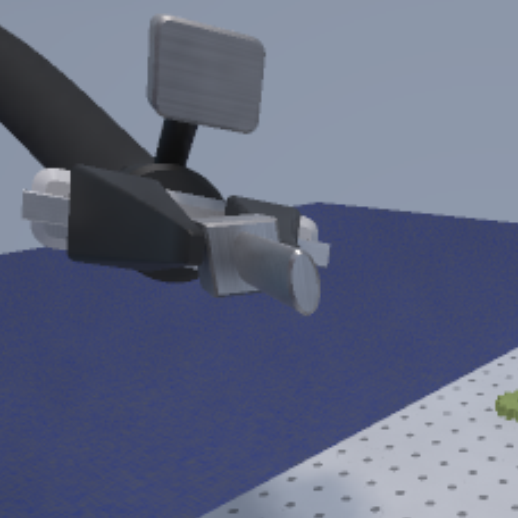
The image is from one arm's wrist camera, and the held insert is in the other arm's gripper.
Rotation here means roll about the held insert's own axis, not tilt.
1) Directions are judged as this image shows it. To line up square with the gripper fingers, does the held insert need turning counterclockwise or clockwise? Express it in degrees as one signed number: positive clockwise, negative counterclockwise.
14.8
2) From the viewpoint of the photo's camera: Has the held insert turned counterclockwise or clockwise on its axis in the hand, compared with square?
Counterclockwise
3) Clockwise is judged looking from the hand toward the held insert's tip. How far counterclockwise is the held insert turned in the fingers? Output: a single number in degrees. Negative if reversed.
-14.8
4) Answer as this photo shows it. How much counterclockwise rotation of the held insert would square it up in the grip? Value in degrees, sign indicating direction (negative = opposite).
-14.8
